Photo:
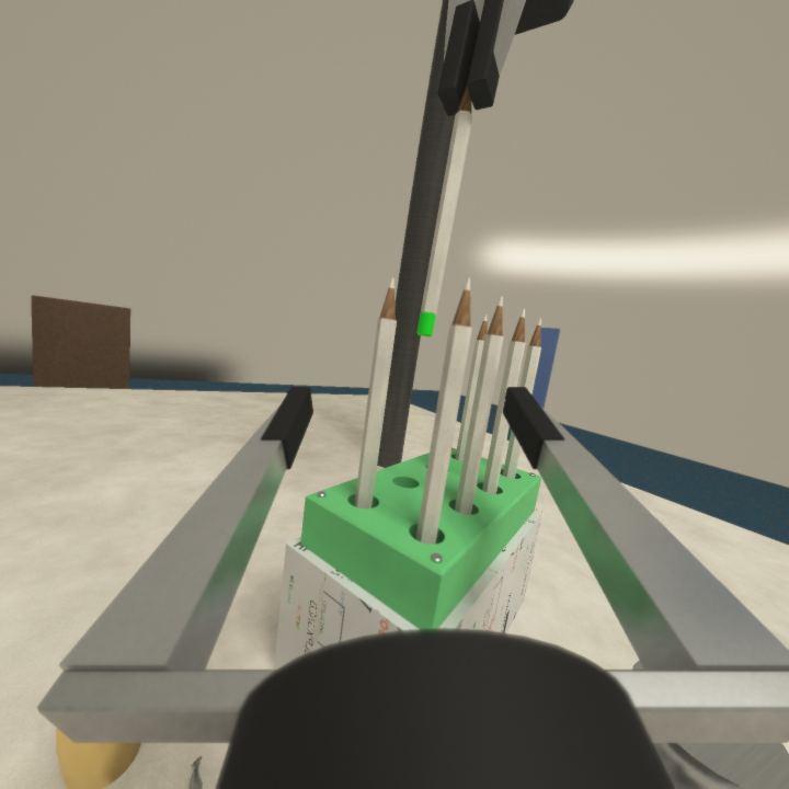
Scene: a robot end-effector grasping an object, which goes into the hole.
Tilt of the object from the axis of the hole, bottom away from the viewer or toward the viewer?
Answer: Away
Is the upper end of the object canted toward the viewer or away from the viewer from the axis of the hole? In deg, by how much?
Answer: 2° toward
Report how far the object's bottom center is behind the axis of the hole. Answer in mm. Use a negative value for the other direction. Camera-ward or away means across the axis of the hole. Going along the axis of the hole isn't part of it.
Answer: 3.7
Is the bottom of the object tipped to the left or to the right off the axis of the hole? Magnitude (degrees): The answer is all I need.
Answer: 2° left
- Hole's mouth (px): [405, 482]
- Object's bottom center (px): [424, 335]
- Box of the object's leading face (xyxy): [418, 334, 430, 336]
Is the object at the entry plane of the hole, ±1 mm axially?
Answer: No
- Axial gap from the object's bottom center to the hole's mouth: 85.0 mm
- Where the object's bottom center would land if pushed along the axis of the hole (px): [402, 479]
